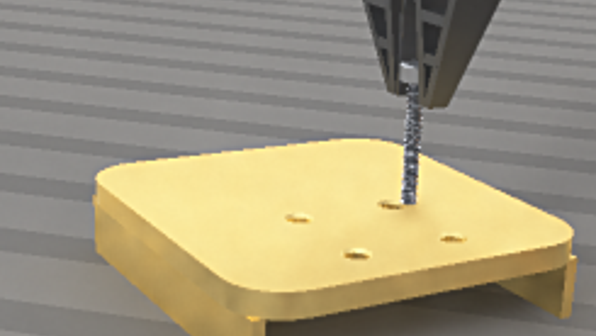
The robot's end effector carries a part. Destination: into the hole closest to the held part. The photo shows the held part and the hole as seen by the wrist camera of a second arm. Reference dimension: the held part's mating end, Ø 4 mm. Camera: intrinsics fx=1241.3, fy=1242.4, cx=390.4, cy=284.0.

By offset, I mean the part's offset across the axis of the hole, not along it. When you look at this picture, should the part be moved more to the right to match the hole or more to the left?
left

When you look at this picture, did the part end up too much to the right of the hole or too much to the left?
right
